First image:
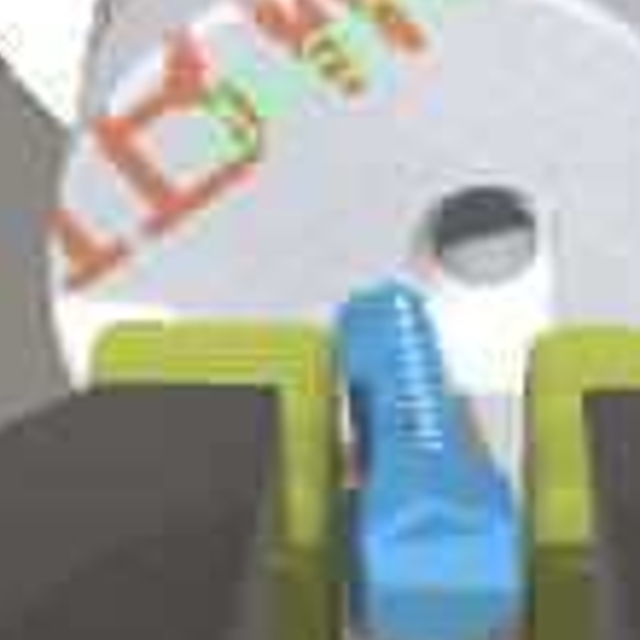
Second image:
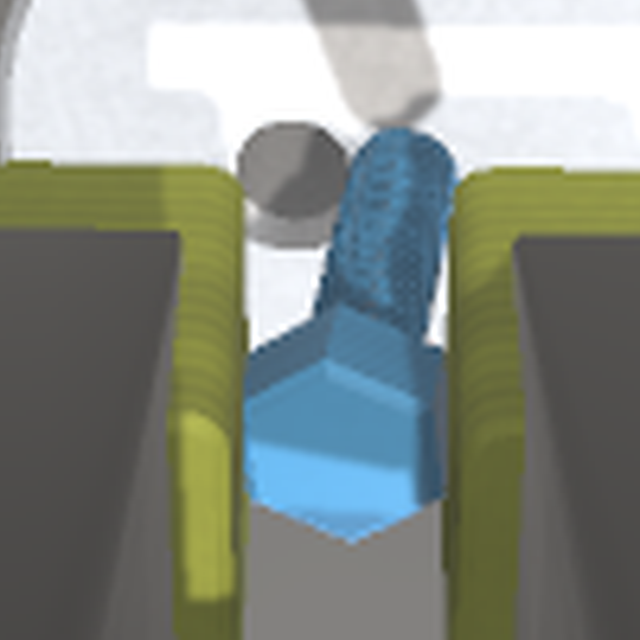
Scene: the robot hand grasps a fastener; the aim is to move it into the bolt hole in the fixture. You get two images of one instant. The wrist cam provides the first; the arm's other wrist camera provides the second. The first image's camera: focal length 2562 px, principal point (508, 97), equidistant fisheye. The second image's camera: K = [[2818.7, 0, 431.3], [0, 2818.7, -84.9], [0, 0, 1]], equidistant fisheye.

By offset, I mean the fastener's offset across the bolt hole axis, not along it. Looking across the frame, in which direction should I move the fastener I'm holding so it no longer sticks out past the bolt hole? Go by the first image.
To the right.
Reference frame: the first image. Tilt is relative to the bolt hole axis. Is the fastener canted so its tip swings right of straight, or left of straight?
Left
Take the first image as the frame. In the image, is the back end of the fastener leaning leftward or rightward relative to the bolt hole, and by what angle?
Rightward, 5°
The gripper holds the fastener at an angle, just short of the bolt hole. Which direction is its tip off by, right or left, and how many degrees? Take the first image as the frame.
Left, 5 degrees
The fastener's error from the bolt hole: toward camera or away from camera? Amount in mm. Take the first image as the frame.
Away from camera, 2.0 mm.
